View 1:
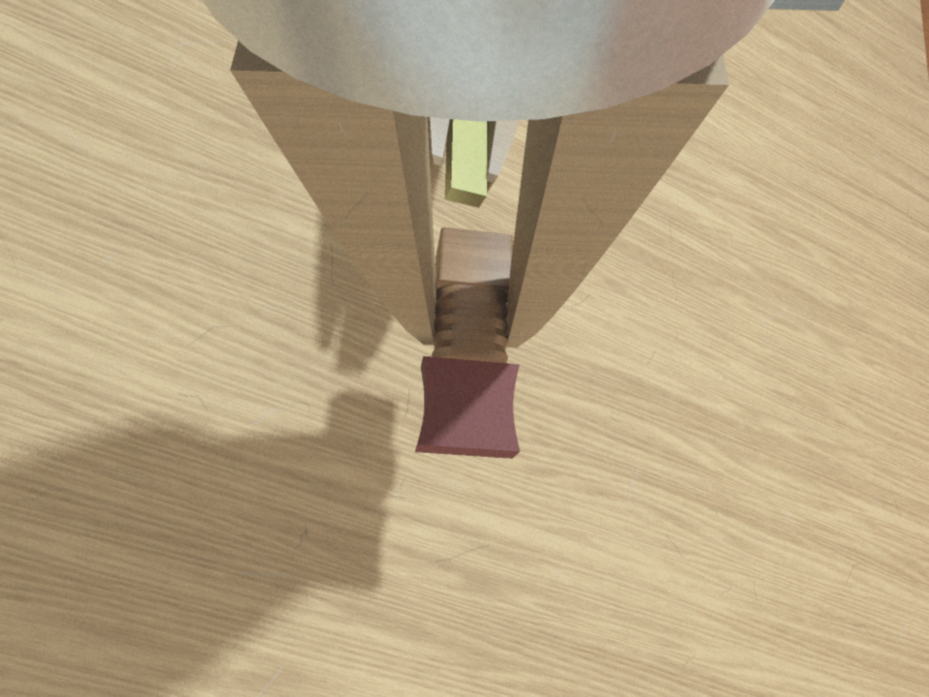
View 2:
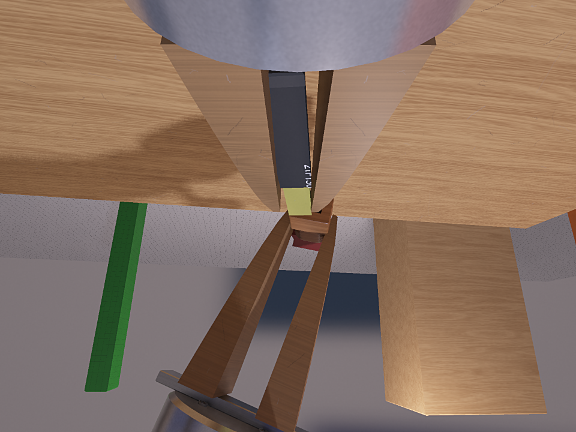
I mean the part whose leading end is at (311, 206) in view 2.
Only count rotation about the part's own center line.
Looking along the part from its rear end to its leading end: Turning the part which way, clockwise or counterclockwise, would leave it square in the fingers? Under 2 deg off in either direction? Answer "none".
counterclockwise
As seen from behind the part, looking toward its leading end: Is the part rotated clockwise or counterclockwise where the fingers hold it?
clockwise
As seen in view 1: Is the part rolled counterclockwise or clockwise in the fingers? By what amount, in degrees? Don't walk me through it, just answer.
clockwise, 8 deg
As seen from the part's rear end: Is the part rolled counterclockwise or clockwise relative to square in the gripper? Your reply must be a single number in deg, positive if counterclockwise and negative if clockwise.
-8
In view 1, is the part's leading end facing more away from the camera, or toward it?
away
